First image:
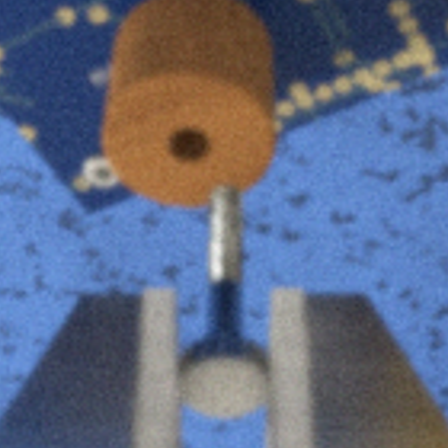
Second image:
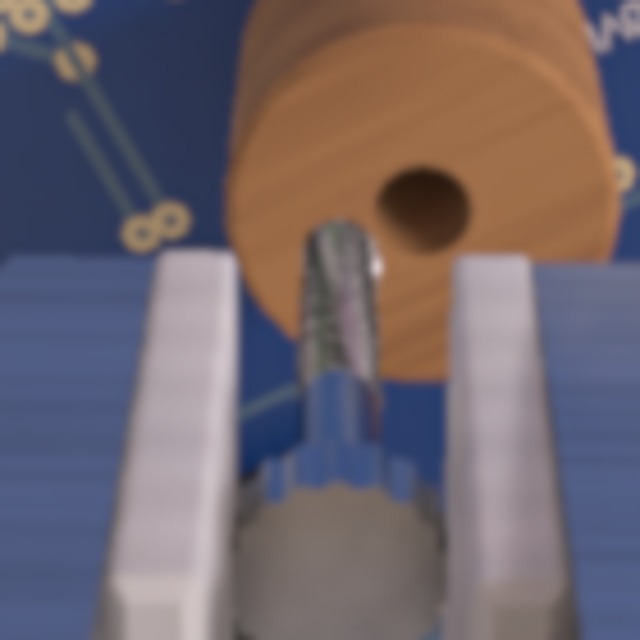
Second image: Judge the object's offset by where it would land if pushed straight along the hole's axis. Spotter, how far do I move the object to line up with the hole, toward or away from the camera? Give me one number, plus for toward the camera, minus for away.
-1 mm
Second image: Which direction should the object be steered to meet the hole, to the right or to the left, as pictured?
It should be steered to the right.
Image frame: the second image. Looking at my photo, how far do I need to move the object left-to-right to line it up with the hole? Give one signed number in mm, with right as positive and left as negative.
+3 mm
